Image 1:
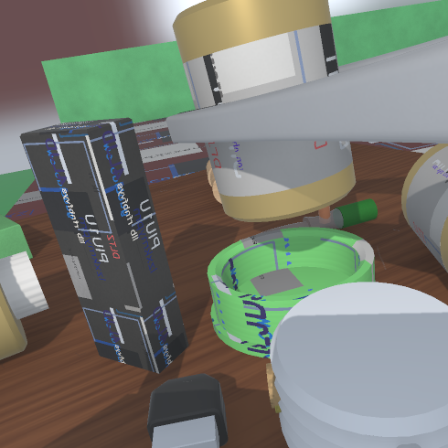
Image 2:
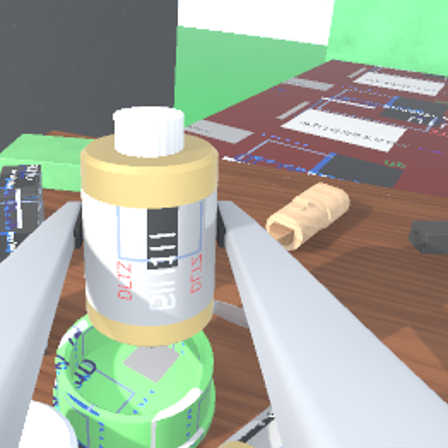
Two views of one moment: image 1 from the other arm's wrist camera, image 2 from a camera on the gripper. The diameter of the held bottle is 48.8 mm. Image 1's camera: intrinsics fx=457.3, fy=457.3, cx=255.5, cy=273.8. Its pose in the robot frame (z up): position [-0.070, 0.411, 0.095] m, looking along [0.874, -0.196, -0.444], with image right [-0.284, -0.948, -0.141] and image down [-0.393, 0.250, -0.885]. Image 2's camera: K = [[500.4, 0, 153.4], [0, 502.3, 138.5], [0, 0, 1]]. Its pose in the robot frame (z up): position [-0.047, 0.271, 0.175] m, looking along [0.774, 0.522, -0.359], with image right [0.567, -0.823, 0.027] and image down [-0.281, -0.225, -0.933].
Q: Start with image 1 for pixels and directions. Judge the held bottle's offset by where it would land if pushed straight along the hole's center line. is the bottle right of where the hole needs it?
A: yes
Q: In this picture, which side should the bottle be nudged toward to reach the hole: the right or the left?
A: It should be nudged toward the left.
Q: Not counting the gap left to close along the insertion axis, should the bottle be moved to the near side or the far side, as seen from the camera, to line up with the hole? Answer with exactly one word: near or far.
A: near
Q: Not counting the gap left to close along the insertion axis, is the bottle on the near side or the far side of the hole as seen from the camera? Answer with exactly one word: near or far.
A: far
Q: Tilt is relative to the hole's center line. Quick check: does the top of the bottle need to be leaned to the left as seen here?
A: No.
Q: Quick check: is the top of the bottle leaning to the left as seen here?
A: Yes.
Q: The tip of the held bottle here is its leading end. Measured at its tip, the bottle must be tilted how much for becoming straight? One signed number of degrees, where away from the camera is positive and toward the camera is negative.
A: +2°
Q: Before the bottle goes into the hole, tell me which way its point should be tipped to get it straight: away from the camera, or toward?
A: Away
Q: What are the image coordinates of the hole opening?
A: (288, 258)
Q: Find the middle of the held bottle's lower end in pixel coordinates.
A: (289, 198)
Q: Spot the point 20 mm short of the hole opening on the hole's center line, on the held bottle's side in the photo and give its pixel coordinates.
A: (282, 208)
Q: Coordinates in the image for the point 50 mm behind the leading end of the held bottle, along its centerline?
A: (257, 52)
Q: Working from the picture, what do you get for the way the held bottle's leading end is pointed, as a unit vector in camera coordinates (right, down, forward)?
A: [0.24, 0.89, 0.40]
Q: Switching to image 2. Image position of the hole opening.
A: (135, 353)
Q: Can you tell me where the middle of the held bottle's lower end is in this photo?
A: (150, 308)
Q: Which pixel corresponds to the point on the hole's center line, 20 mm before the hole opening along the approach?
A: (135, 313)
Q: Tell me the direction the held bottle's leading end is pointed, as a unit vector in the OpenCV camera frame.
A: [0.00, 0.96, 0.26]
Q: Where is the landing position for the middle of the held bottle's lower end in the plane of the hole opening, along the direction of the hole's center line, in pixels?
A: (148, 352)
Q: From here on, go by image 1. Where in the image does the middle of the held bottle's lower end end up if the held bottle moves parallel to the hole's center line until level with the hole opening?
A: (295, 252)
